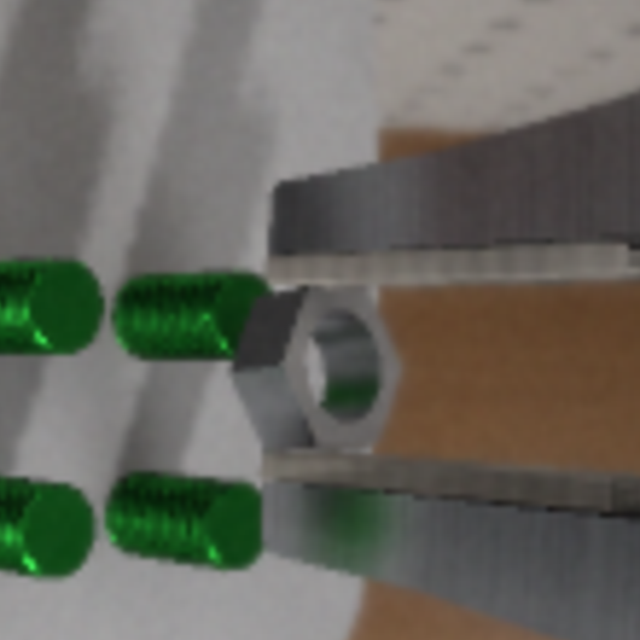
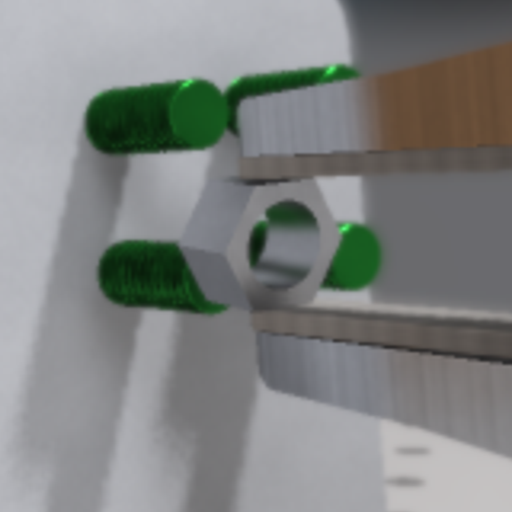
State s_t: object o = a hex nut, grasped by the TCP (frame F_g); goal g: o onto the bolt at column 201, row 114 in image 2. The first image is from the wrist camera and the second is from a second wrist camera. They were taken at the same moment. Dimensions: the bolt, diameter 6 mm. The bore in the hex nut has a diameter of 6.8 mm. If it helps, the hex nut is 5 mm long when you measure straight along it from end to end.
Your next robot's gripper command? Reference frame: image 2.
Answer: Tilt the hex nut's rear end 7° toward the top of the picture, pivoting on its leading end. Move the hex nut 9.8 mm toward the top of the picture. Then slide it straight on.
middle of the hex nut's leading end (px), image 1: (287, 375)
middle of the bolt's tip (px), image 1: (240, 526)
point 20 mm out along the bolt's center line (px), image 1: (473, 557)
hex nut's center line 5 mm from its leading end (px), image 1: (343, 366)
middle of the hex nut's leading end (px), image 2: (233, 235)
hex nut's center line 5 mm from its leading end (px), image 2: (283, 245)
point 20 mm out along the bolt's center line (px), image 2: (422, 93)
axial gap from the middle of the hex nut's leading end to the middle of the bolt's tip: 3.1 mm
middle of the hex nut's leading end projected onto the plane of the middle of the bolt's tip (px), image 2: (204, 235)
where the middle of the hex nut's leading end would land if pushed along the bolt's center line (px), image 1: (255, 374)
